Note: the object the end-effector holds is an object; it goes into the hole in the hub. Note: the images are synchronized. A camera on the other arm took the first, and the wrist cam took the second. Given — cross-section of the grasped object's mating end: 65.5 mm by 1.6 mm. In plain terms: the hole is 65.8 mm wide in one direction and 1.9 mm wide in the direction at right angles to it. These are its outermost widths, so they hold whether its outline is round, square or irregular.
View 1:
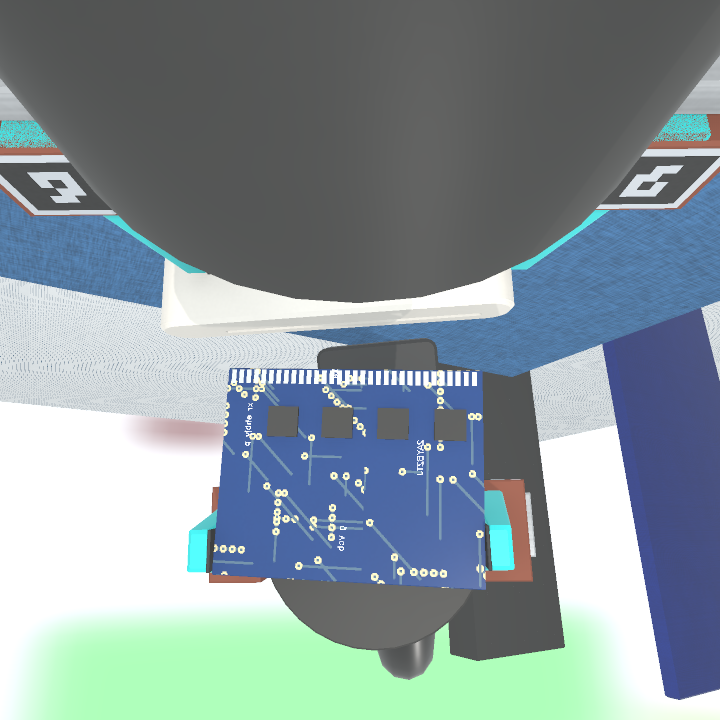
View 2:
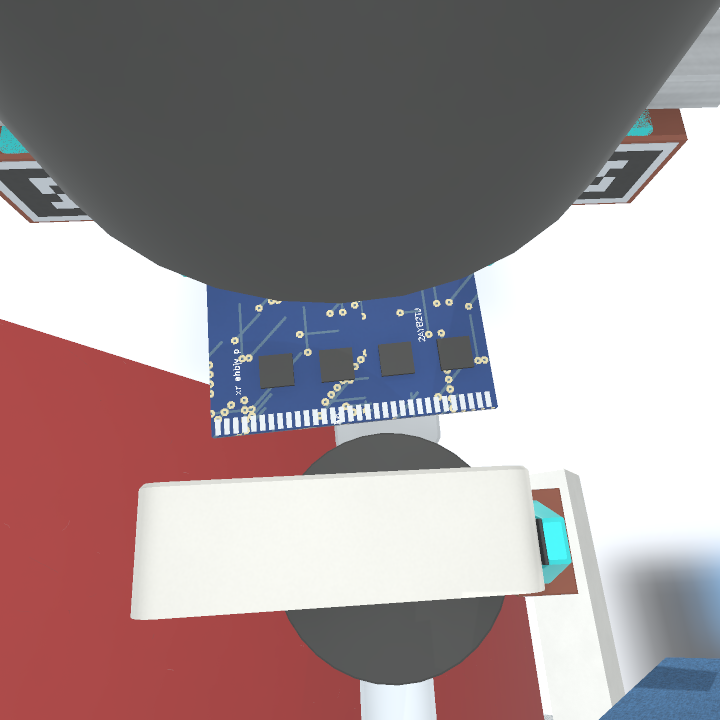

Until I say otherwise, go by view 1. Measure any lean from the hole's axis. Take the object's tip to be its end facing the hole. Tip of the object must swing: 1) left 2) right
1
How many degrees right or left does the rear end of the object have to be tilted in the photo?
3.2° right.
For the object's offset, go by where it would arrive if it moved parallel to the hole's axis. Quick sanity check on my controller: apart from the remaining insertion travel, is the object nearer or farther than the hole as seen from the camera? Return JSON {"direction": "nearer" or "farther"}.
{"direction": "farther"}
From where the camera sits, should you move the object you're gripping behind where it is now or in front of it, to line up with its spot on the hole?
In front
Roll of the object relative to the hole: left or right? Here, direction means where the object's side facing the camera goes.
right
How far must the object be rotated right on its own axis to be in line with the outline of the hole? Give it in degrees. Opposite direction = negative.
-2.7
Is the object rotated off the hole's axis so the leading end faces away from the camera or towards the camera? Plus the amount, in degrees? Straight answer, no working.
1.1 degrees towards
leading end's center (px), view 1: (352, 369)
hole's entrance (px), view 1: (349, 323)
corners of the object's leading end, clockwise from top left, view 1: (233, 367), (477, 370), (476, 371), (235, 369)
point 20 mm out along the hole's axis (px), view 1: (350, 401)
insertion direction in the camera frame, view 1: [-0.02, -0.97, 0.22]
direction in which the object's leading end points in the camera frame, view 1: [0.03, -0.98, 0.21]
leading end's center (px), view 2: (356, 423)
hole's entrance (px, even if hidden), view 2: (358, 473)
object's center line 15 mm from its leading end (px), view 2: (350, 360)
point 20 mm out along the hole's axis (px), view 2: (354, 389)
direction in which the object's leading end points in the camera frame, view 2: [0.11, 0.96, -0.27]
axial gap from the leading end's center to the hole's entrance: 11.1 mm
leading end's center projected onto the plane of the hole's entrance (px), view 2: (359, 472)
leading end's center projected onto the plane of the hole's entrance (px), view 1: (351, 328)
